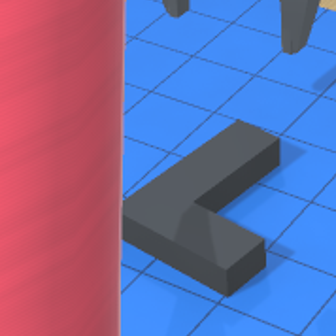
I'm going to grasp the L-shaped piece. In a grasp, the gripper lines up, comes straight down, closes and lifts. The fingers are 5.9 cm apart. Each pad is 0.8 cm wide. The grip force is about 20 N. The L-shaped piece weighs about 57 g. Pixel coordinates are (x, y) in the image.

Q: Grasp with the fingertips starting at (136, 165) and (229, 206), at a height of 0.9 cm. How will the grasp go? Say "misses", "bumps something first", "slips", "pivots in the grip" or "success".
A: success
